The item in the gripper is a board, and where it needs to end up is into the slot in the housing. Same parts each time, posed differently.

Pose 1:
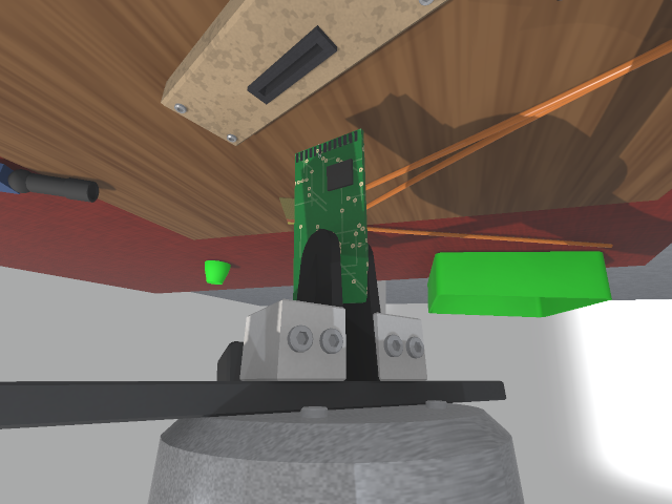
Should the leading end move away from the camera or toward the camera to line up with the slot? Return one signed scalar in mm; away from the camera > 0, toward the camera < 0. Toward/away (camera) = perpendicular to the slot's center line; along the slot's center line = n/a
-11
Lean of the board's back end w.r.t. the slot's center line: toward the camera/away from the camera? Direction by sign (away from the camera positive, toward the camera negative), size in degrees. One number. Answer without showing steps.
+4

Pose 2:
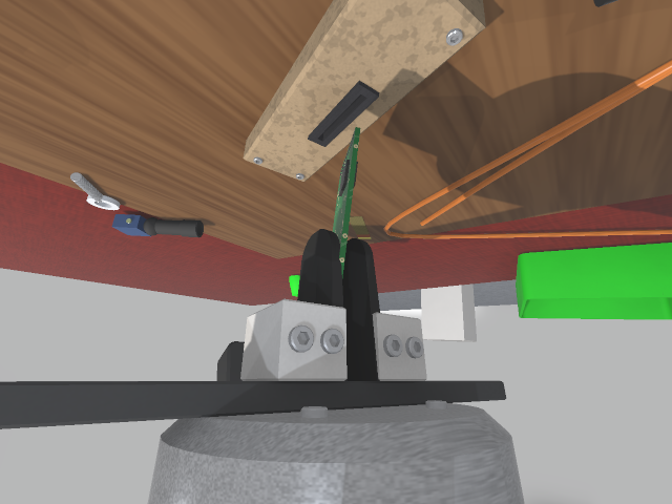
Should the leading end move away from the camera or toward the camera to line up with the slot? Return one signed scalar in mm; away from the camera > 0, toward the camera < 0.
-2
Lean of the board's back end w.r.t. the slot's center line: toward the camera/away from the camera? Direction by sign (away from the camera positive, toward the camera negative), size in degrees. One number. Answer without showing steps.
0

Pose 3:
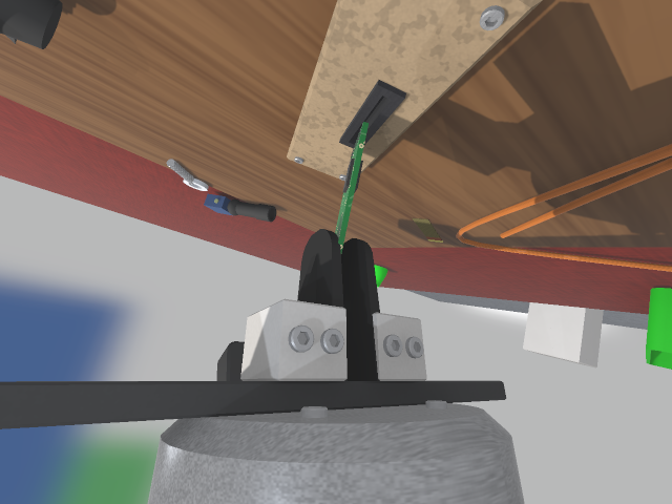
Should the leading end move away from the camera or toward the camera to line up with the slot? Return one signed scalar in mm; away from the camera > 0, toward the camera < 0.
-7
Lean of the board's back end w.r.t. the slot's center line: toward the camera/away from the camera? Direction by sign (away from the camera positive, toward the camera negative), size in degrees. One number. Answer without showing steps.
+8

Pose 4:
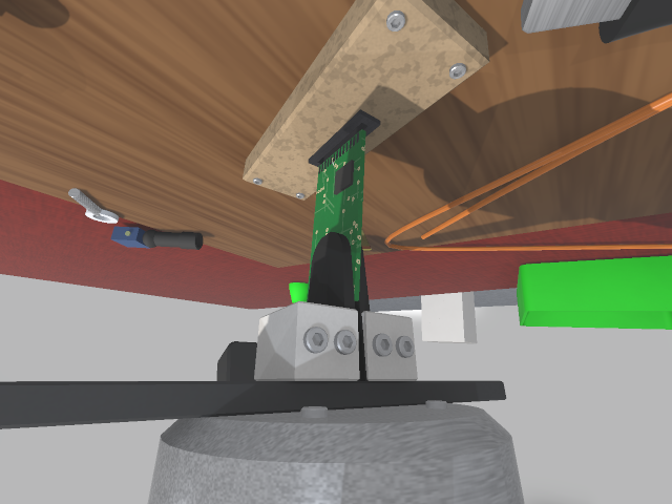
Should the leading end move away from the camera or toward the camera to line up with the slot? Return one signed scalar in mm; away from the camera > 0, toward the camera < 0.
0
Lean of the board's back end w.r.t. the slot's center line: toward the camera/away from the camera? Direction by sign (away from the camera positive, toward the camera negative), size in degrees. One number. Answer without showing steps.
0

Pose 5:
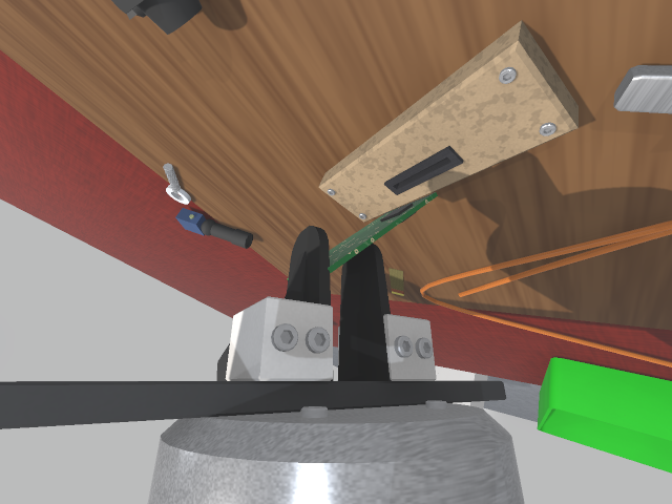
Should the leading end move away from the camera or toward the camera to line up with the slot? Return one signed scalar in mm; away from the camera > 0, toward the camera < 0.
-4
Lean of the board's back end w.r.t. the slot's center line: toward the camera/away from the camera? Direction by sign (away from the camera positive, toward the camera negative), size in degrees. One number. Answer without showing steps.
-18

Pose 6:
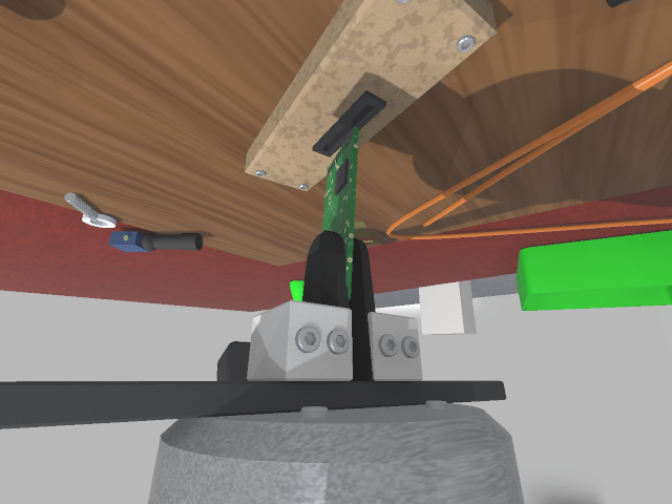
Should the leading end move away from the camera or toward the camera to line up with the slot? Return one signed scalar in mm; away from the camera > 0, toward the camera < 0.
-3
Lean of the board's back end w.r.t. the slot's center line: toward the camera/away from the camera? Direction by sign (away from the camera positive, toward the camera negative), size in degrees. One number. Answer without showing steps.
0

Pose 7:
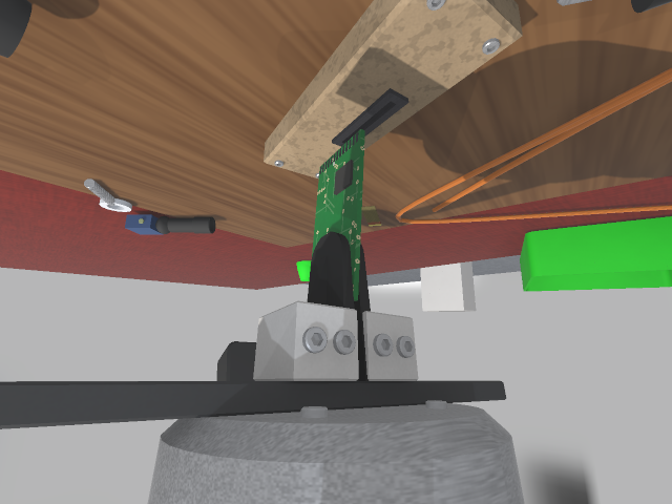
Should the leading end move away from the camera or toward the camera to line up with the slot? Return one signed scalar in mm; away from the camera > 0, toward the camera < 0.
+1
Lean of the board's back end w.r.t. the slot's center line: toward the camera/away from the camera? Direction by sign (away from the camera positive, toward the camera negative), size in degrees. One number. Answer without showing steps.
-5

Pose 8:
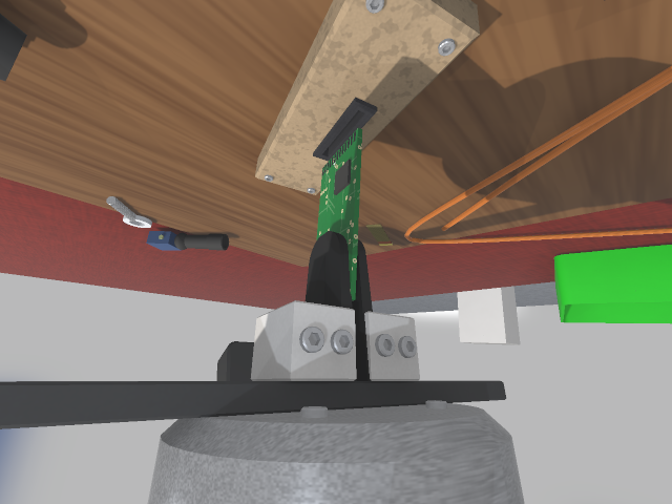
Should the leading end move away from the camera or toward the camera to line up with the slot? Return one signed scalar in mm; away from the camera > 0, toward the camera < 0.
0
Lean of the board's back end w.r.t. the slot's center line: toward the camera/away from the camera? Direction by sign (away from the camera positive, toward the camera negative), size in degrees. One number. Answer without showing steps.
0
